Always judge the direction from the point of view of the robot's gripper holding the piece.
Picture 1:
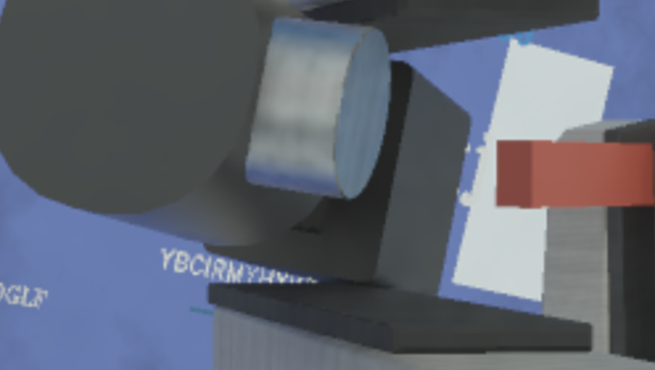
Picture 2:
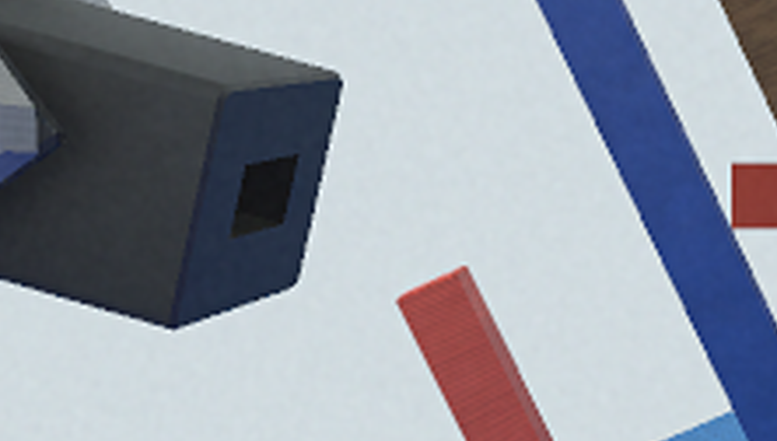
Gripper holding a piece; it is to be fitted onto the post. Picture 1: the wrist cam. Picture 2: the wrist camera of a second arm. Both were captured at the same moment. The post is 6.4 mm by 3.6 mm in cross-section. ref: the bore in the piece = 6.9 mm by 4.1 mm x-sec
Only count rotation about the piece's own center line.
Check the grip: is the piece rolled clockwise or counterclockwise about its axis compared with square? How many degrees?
Clockwise, 8 degrees

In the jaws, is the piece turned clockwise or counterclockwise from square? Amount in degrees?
Clockwise, 8 degrees

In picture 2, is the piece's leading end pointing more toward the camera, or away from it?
Toward

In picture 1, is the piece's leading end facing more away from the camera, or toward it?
Away
